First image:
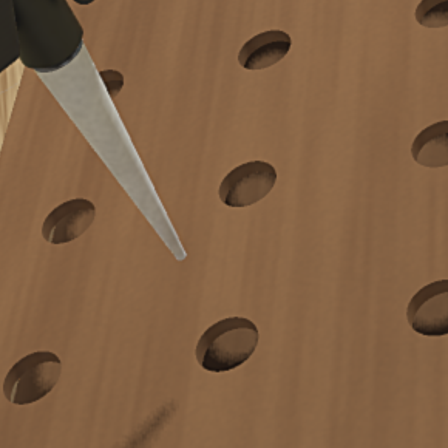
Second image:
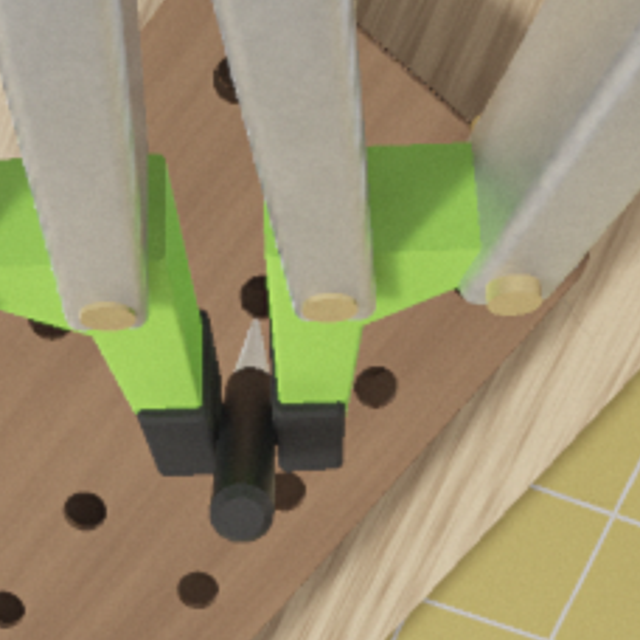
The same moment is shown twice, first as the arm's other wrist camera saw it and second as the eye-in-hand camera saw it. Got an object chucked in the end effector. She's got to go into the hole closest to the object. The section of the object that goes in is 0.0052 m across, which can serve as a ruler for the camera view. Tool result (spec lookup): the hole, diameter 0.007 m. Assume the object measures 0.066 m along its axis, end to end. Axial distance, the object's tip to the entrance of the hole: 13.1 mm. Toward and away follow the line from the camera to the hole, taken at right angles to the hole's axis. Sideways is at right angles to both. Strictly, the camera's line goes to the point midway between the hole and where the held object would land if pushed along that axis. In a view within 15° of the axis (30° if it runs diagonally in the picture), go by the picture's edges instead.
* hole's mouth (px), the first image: (226, 344)
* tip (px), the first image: (181, 256)
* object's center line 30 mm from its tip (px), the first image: (49, 40)
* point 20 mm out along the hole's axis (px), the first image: (148, 215)
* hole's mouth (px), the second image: (262, 297)
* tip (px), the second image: (255, 323)
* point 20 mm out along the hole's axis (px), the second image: (259, 335)
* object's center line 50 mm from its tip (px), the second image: (246, 454)
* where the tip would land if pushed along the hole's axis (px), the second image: (257, 299)
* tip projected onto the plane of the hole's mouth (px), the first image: (231, 338)
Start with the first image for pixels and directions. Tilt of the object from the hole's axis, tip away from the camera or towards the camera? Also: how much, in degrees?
0 degrees
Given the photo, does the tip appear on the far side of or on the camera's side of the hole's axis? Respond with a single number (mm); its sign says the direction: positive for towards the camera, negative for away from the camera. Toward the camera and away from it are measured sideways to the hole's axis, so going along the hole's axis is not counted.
-0.3
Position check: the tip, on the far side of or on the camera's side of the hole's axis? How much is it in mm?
far side, 0.3 mm
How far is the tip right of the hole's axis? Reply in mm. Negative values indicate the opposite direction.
0.7
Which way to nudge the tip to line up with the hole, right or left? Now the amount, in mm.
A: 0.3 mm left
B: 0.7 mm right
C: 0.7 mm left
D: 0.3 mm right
C
